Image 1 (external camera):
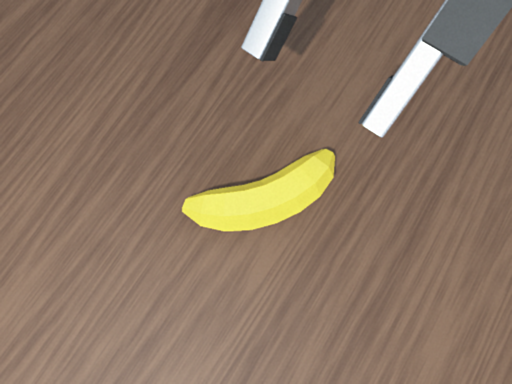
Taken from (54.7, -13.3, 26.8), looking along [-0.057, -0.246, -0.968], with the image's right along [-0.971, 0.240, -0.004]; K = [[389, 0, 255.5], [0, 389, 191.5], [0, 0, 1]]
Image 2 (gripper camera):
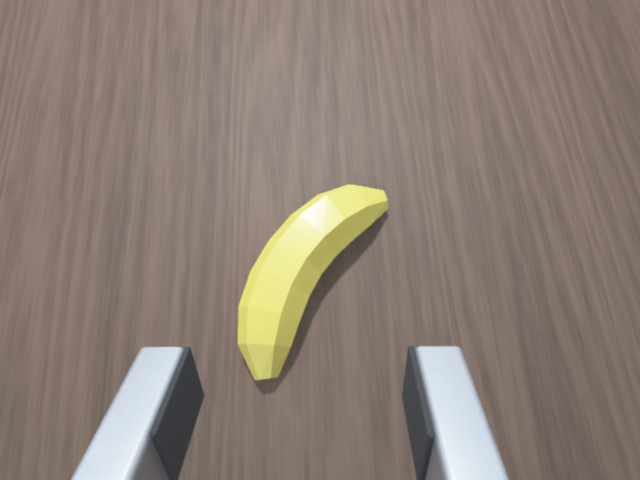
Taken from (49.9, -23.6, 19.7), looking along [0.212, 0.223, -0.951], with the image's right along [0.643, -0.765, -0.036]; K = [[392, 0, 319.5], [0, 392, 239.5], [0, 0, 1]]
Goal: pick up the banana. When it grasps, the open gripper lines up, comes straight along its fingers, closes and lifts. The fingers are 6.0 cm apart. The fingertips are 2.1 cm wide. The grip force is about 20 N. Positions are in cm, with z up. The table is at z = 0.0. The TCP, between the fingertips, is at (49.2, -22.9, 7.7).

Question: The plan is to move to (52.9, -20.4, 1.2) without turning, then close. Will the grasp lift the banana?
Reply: No.

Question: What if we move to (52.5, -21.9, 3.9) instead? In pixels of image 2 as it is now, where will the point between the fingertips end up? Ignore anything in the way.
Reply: (341, 286)

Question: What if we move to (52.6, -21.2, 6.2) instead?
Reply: (331, 260)
